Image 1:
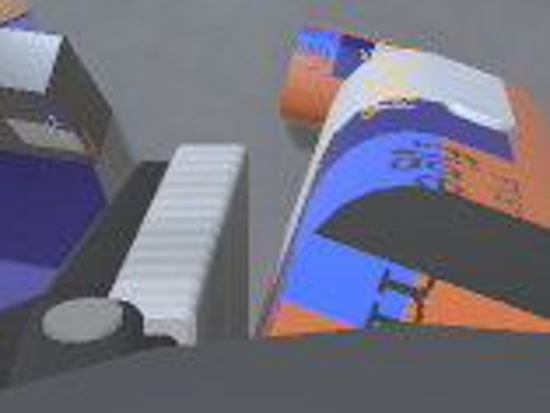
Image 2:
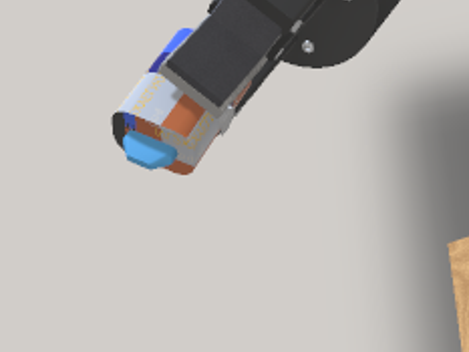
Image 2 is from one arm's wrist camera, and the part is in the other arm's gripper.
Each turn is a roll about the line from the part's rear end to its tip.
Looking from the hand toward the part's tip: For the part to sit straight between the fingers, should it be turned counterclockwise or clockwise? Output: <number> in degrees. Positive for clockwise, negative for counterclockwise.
-20

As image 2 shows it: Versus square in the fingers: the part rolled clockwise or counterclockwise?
counterclockwise

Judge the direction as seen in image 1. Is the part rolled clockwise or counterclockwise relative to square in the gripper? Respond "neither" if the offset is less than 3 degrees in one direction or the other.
clockwise

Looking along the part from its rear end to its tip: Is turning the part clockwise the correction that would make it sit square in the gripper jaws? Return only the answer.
no

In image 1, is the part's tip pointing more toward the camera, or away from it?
away
